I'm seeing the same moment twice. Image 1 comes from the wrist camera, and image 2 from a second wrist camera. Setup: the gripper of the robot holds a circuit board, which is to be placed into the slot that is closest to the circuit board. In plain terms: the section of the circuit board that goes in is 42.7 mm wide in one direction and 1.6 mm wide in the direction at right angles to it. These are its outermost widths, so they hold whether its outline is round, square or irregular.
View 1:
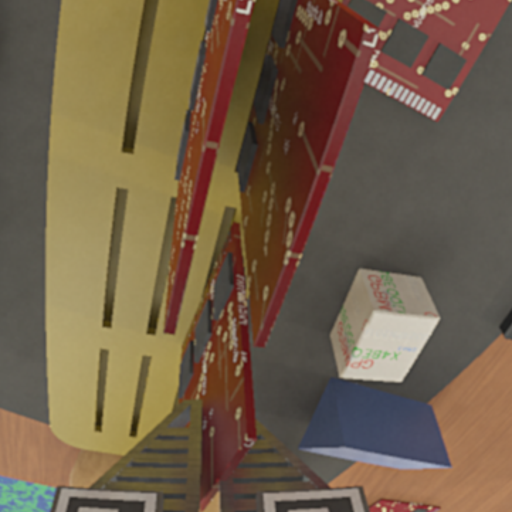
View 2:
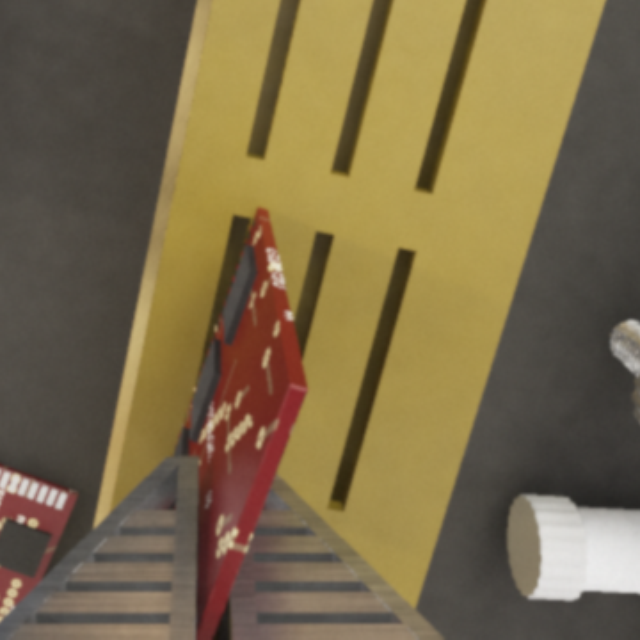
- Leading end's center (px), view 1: (207,290)
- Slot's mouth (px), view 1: (211,281)
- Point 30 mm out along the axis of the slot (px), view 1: (211,375)
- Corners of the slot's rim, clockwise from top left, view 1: (225,205), (237,207), (199,342), (189,340)
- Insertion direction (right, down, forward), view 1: [0.00, -0.61, 0.79]
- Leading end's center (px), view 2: (216,340)
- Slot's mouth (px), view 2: (211,354)
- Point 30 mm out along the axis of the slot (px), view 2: (210,461)
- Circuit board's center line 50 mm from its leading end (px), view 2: (218,551)
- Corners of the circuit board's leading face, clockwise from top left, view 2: (256,207), (267,211), (179,463), (169,460)
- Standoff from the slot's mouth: 0 mm
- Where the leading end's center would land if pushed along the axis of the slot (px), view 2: (216,339)
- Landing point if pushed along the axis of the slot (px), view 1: (207,289)
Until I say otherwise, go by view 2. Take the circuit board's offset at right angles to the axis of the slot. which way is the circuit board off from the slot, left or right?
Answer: right
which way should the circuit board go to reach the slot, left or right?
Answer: left
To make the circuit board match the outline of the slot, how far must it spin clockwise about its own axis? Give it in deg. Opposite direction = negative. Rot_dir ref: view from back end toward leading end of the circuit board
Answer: -6
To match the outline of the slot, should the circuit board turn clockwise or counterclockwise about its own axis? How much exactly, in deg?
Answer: Counterclockwise, 6°
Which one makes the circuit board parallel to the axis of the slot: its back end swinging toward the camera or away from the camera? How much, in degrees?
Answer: 0°
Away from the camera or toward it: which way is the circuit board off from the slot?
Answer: toward
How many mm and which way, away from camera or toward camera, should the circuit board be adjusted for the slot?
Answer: 3 mm away from the camera.
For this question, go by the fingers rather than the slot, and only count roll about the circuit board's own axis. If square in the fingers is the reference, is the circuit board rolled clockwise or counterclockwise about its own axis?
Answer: Clockwise
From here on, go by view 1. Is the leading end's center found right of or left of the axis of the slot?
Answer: Left
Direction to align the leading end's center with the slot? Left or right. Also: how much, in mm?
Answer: Right, 1 mm
